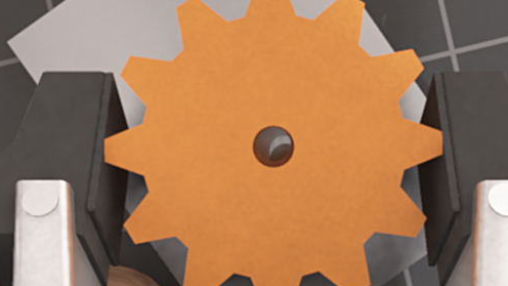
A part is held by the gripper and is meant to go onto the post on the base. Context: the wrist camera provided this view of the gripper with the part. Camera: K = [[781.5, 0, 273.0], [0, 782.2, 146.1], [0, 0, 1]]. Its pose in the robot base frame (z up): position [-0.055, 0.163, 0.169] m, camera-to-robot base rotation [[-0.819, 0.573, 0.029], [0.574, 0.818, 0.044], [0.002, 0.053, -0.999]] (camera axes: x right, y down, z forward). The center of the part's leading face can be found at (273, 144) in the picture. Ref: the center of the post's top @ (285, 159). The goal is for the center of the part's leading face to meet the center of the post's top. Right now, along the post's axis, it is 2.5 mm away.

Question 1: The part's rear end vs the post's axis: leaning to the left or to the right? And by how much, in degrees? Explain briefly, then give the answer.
Leading end at (273, 144)
20 mm back along its center line: (273, 146)
If it were straight, that would be at (273, 151)
The difference has a component of 0.2 px to the left
At about 7.17 px/mm, that's 0.2 / 7.17 = 0.0 mm
Its rear end leans asin(0.0 / 20) = 0° that way
Answer: 0°
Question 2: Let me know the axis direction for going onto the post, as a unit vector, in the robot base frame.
[0.00, 0.00, -1.00]
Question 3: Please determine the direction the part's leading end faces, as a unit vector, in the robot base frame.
[0.02, 0.03, -1.00]
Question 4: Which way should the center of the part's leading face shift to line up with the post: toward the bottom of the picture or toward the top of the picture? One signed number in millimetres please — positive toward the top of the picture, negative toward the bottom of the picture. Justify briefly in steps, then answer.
Leading end at (273, 144), post at (285, 159)
Gap along the axis ≈ 2.5 mm
Pushed straight on, it lands at (273, 143)
Its miss has a component of 16.2 px toward the top of the picture
Scale that way ≈ 5.94 px/mm
Offset = 16.2 / 5.94 = 2.7 mm
Answer: -2.7
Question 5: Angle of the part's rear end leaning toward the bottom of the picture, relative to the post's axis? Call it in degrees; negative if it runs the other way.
-2
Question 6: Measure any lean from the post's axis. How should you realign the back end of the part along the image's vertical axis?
Tilt it down
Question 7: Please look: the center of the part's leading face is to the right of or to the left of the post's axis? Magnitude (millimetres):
2.1 mm left
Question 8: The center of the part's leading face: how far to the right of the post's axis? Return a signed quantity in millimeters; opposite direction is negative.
-2.1
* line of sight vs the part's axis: 1°
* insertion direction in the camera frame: [0.00, -0.05, 1.00]
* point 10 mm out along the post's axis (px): (287, 164)
